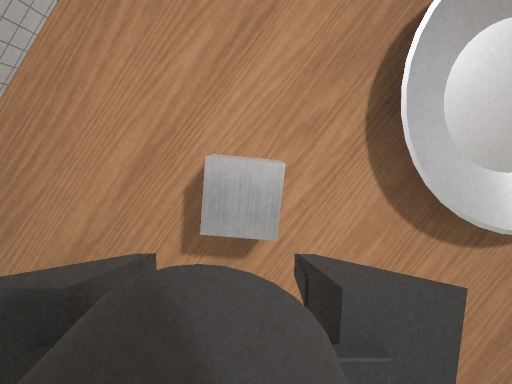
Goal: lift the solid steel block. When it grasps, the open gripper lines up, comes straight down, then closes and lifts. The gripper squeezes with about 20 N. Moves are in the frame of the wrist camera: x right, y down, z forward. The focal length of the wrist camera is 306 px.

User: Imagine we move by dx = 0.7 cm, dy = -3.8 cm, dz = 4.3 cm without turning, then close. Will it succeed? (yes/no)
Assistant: yes
